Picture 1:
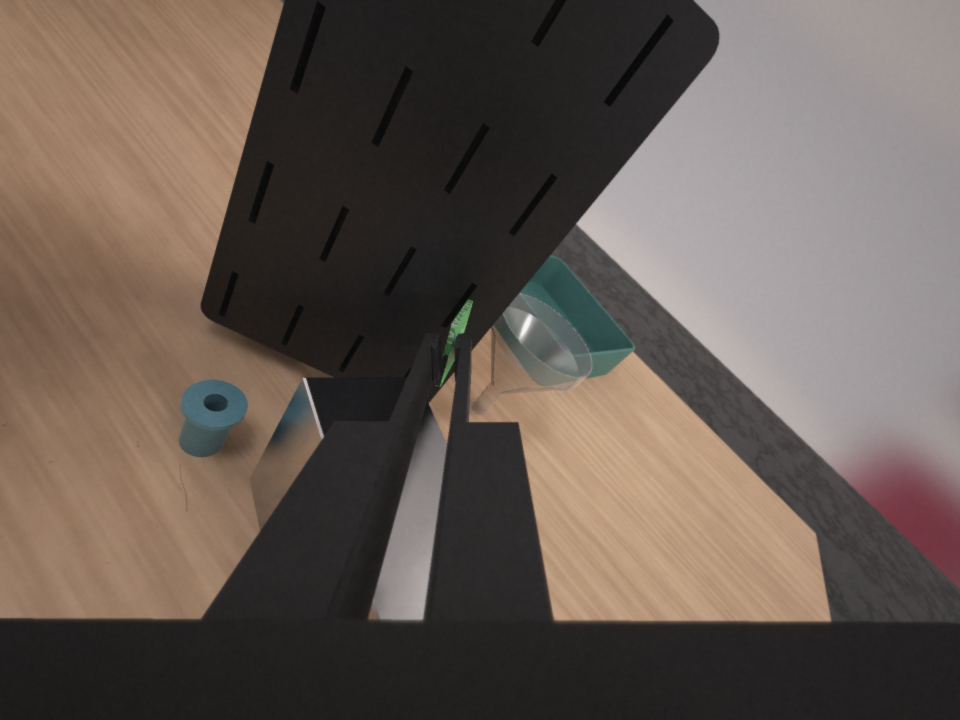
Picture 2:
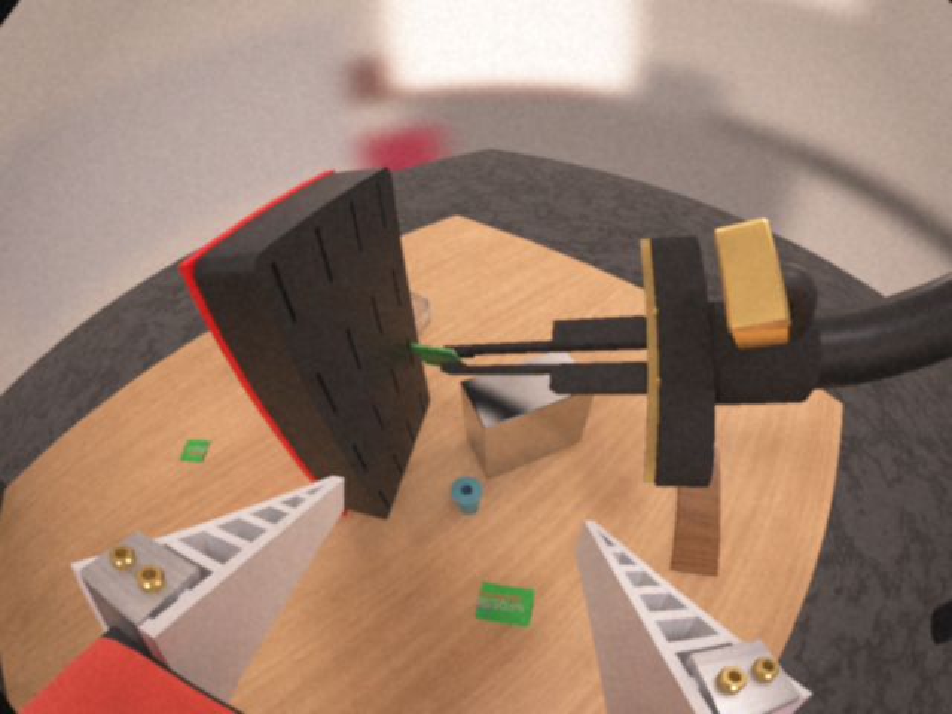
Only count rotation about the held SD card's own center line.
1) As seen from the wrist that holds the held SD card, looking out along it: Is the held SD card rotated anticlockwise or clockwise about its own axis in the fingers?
clockwise
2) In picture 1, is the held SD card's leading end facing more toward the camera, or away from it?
away
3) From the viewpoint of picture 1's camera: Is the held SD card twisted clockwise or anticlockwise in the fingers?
clockwise
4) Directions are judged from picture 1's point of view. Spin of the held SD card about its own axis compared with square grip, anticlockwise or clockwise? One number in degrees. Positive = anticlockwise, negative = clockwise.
-16
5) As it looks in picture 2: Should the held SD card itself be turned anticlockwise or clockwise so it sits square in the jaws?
anticlockwise
